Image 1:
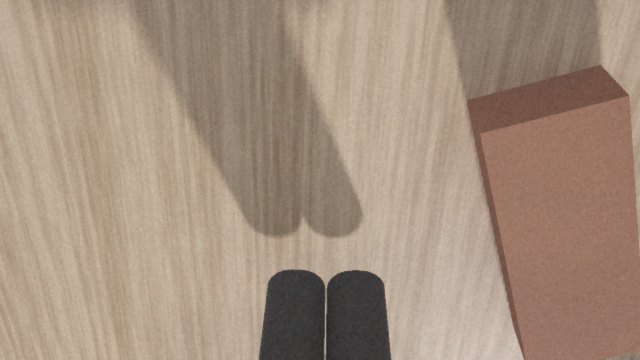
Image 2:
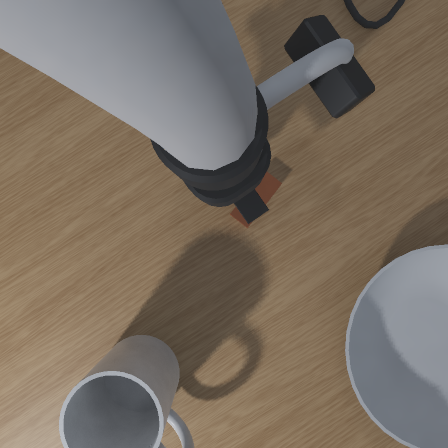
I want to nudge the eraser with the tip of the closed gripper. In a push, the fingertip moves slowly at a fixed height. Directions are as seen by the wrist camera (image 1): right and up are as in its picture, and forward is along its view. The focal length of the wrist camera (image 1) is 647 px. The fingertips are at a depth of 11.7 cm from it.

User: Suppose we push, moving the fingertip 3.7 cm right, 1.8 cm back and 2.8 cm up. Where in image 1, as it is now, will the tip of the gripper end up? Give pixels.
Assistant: (572, 122)

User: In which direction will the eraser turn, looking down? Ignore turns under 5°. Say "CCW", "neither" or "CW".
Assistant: CW

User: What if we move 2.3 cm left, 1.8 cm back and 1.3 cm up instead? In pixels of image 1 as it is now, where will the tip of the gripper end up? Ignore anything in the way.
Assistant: (178, 222)

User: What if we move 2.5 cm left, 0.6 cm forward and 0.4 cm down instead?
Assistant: (194, 302)
